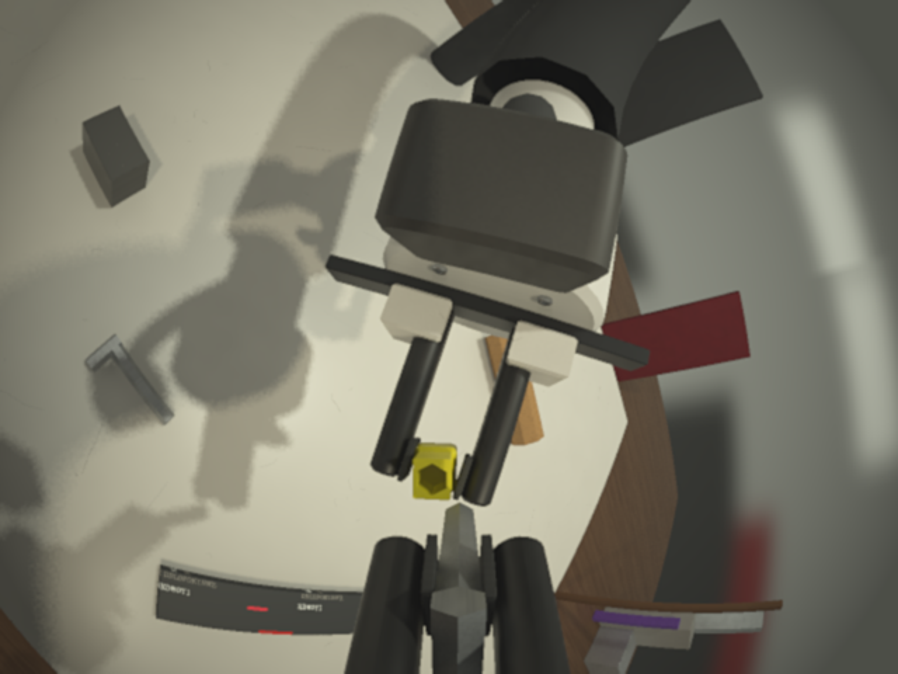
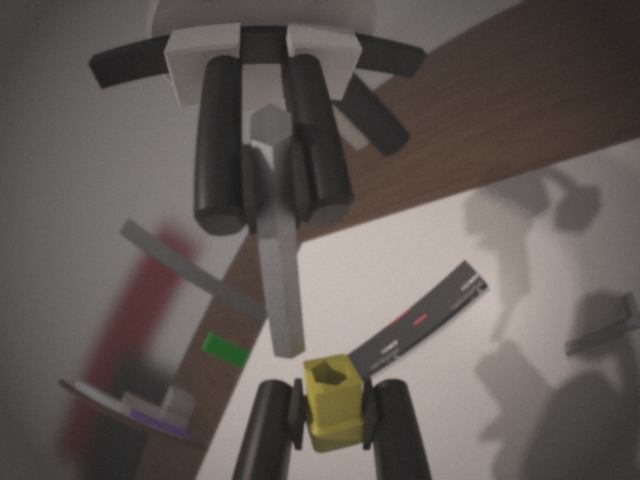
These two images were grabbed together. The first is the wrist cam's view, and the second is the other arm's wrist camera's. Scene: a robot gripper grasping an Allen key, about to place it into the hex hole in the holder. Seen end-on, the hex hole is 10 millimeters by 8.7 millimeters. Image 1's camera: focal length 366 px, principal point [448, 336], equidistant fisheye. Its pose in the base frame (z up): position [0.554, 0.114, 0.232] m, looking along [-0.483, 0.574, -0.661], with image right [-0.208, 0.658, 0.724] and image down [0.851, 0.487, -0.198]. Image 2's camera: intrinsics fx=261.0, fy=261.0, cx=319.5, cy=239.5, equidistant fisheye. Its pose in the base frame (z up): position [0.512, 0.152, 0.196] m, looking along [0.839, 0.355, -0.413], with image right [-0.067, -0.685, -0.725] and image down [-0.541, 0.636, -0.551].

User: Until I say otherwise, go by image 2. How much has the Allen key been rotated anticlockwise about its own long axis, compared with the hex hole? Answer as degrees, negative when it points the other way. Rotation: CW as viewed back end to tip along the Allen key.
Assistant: 1.4
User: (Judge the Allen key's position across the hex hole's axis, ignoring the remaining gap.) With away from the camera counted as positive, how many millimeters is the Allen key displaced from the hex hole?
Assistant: 9.6 mm
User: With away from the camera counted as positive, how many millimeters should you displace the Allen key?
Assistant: -9.6 mm
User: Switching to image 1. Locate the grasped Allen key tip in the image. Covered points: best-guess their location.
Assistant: [459, 516]
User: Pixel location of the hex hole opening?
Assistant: [431, 479]
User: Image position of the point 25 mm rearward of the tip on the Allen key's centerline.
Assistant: [459, 551]
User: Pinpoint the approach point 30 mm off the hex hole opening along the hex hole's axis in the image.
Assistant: [421, 512]
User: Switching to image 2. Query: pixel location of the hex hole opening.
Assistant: [331, 372]
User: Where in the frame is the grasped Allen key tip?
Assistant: [288, 350]
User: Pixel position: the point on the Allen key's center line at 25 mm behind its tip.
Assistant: [278, 259]
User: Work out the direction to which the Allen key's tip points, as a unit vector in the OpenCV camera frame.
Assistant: [0.05, 0.98, 0.20]
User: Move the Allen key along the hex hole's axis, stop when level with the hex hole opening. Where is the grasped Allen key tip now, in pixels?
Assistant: [289, 352]
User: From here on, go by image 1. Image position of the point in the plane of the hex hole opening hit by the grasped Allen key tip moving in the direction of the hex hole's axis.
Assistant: [459, 515]
